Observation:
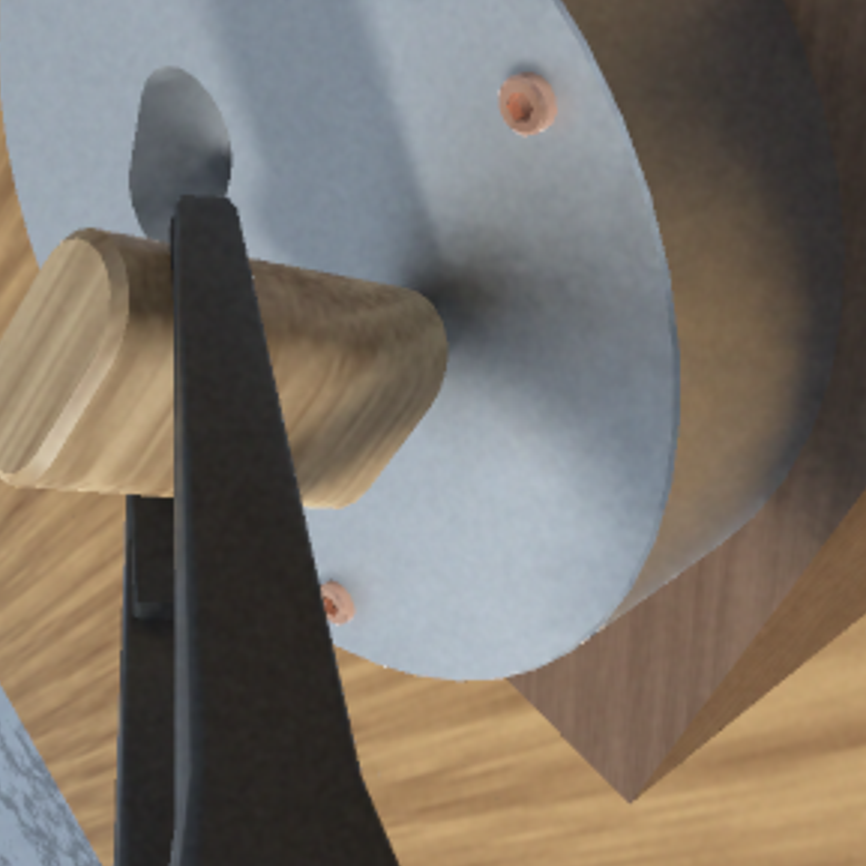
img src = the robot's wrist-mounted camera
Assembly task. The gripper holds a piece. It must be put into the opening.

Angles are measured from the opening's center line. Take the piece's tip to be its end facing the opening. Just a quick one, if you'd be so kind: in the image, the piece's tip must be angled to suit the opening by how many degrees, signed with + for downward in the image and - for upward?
-26.5°
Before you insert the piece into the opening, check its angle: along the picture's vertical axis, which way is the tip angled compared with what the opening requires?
Down
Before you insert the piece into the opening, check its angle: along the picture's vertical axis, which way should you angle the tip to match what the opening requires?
Up
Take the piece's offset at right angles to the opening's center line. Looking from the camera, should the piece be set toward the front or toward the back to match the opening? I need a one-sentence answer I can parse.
It should be set toward the back.
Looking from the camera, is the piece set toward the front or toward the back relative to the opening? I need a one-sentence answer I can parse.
It is set toward the front.
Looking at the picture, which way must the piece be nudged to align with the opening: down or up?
Up
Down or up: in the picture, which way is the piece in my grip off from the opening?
down
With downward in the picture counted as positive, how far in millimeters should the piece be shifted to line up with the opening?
-30.3 mm
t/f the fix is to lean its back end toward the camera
false
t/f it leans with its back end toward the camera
true
